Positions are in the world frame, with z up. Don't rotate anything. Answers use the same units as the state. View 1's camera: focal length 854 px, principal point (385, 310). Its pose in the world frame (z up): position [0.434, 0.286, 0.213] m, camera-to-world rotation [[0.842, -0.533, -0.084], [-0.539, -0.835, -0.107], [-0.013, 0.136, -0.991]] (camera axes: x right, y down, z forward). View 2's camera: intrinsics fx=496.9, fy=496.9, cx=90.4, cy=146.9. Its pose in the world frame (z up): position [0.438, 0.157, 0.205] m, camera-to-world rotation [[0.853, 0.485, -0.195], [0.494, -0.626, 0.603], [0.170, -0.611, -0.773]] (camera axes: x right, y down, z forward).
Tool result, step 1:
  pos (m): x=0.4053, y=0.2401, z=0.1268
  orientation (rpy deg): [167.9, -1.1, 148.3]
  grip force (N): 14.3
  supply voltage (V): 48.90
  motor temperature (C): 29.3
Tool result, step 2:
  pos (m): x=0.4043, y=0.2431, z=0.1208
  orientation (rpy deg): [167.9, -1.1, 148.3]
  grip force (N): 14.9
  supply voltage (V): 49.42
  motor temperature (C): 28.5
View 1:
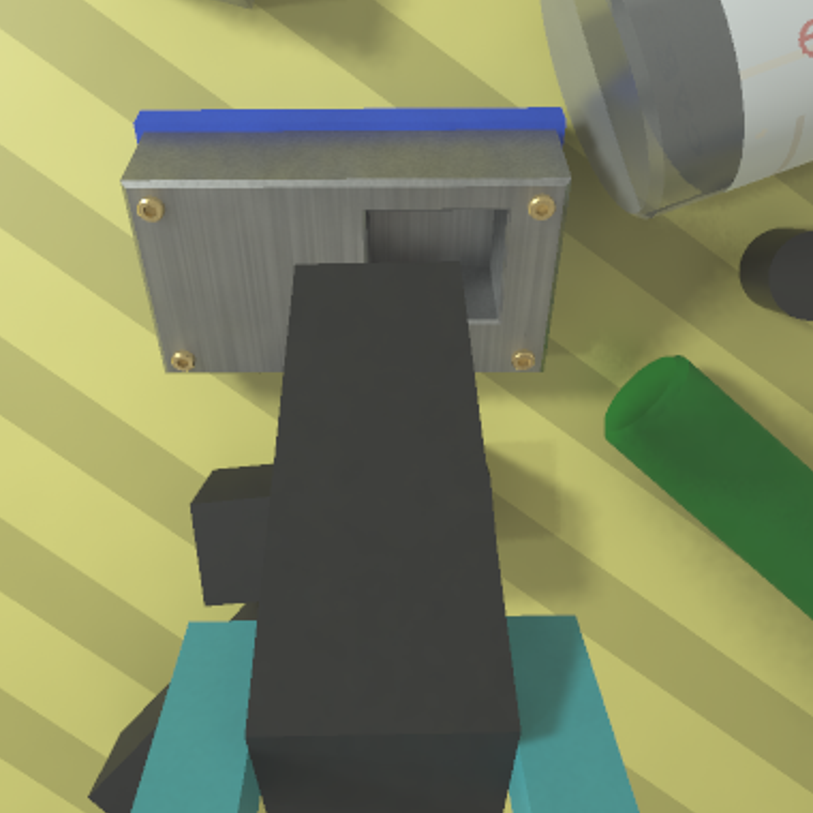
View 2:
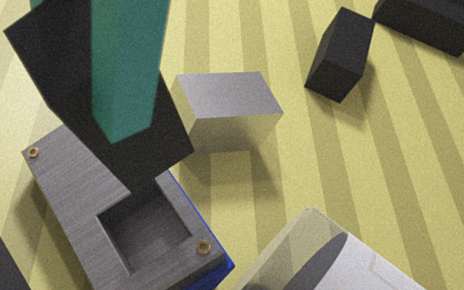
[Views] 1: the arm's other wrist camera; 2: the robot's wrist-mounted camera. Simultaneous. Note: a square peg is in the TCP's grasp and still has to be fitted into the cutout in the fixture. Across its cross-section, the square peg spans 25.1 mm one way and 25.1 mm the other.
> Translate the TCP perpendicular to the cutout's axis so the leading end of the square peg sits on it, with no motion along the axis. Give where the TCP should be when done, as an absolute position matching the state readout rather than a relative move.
x=0.4057, y=0.2248, z=0.1119

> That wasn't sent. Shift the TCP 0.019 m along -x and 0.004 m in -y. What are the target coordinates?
x=0.3853, y=0.2391, z=0.1208
